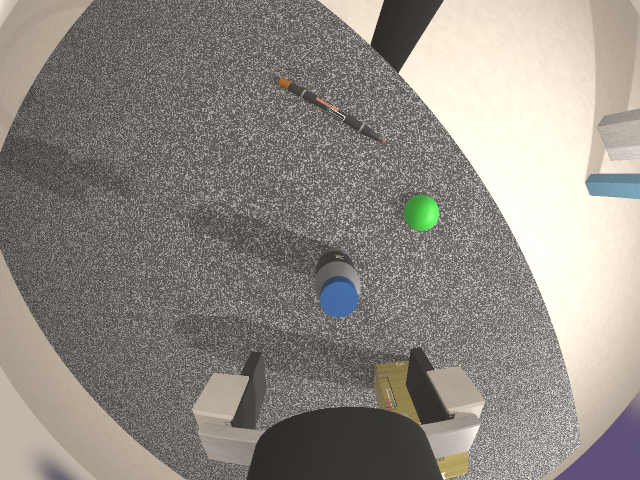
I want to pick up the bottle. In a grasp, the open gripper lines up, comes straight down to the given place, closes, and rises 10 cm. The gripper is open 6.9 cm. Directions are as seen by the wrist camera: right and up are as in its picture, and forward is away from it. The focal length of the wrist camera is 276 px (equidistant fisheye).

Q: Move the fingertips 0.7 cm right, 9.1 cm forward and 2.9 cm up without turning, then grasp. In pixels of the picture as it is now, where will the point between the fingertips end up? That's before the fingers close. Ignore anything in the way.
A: [339, 282]

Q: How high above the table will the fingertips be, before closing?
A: 8.5 cm

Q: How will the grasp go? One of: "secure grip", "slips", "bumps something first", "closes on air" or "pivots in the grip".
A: secure grip

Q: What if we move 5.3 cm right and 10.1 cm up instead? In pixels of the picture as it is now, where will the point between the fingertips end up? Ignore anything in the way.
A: [447, 158]

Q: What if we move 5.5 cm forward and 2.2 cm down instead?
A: [331, 362]

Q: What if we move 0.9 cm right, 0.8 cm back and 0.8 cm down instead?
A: [356, 392]

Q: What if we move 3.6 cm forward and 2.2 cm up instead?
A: [333, 308]
